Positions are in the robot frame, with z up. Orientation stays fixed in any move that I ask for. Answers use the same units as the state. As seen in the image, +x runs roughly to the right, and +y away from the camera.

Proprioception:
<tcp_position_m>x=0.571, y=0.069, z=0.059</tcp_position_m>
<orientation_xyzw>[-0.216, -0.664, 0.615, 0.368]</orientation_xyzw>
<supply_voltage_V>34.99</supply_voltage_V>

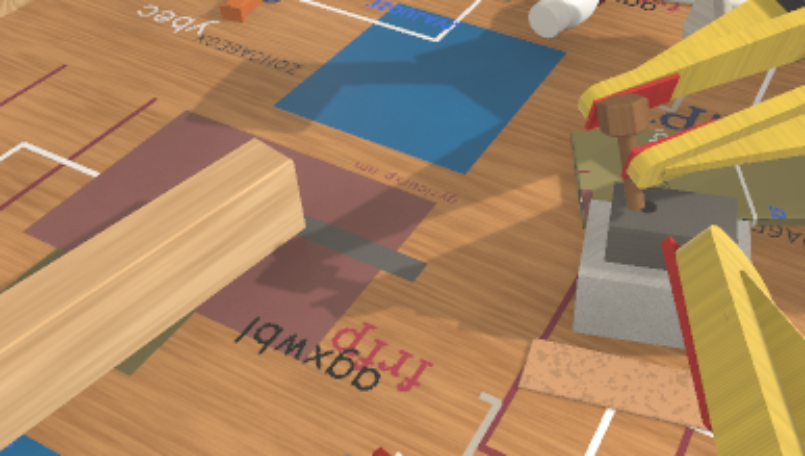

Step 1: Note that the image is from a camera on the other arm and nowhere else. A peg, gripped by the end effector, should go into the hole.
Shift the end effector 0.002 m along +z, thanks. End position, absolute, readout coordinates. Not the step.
x=0.571, y=0.069, z=0.061
